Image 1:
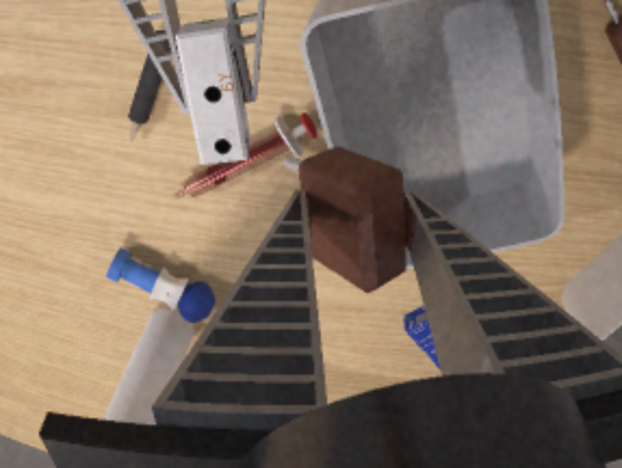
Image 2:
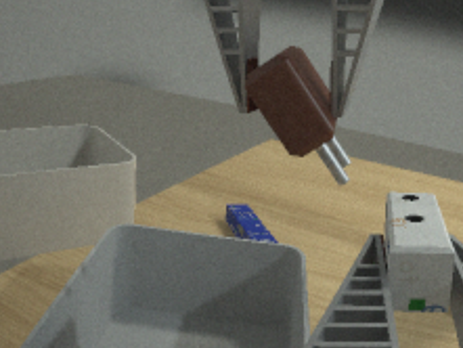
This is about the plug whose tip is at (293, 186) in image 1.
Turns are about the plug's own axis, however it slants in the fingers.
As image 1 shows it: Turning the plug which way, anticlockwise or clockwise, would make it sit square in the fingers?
Clockwise
